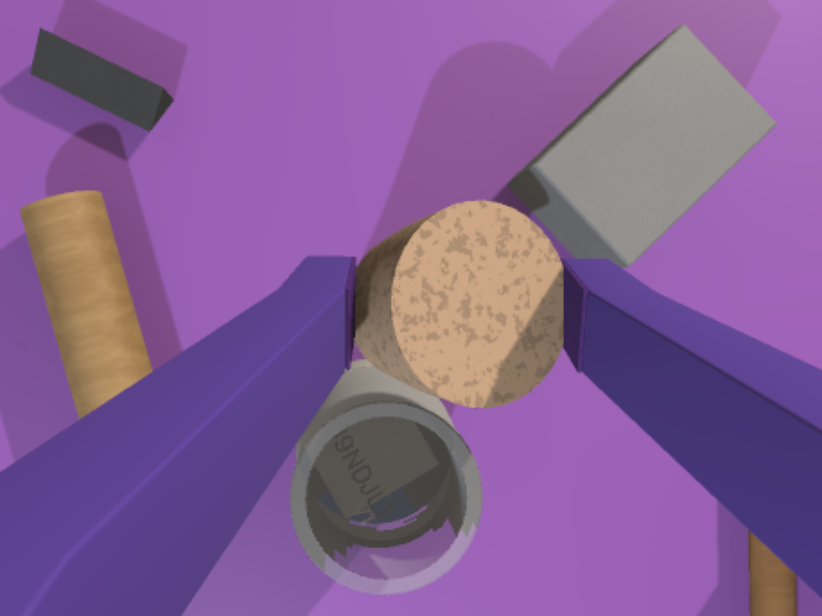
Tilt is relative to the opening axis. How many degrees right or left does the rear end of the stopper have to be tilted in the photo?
22° left.

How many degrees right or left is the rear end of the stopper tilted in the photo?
22° right.

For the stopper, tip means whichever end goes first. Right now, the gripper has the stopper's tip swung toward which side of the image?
Left

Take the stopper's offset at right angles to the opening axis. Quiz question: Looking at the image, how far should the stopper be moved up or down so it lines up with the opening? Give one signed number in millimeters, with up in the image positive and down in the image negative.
-36 mm

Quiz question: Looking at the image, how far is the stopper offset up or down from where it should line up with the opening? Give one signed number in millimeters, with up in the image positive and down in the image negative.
+36 mm

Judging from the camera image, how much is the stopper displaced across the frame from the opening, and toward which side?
5 mm toward the right

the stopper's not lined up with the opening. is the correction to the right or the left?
to the left

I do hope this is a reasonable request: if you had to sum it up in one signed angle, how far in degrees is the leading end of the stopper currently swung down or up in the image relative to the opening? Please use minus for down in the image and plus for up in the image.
-2°
